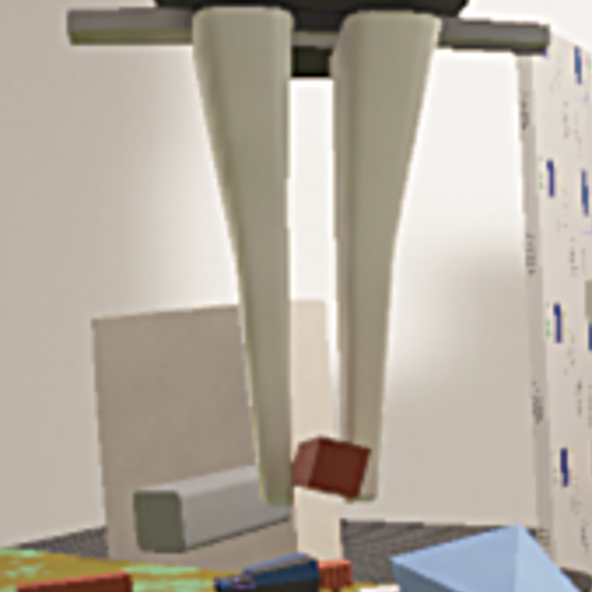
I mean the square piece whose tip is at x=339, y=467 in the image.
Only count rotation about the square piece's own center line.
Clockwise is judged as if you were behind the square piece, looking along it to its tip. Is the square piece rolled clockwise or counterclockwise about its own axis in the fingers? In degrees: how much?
17° counterclockwise
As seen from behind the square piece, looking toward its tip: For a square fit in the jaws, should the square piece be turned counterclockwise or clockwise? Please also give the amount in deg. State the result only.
17° clockwise
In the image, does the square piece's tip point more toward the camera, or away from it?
toward
